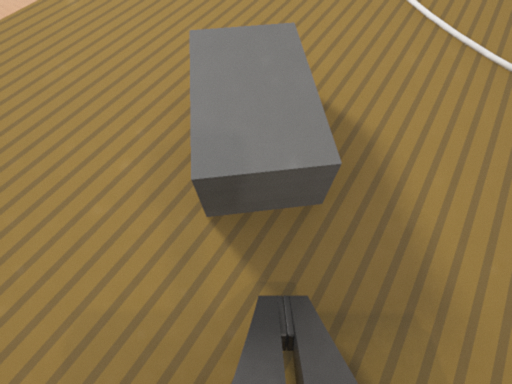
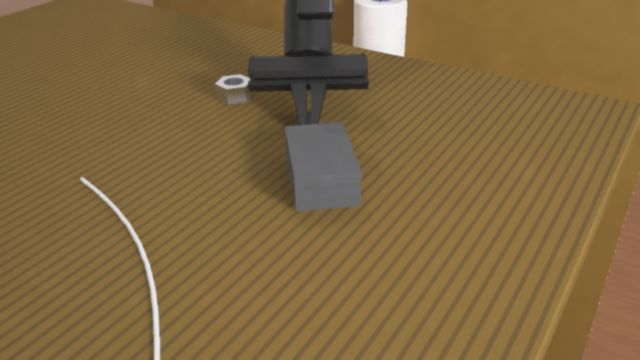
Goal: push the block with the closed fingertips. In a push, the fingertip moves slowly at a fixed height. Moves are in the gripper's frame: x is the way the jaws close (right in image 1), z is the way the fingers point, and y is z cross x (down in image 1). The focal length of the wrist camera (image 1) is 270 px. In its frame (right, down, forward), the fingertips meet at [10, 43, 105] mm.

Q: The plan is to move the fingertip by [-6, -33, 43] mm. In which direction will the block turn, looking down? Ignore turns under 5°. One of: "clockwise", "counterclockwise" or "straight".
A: straight

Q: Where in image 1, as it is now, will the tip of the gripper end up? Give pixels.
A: [265, 182]

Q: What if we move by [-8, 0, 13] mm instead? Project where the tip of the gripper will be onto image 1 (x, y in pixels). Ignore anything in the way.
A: [261, 279]
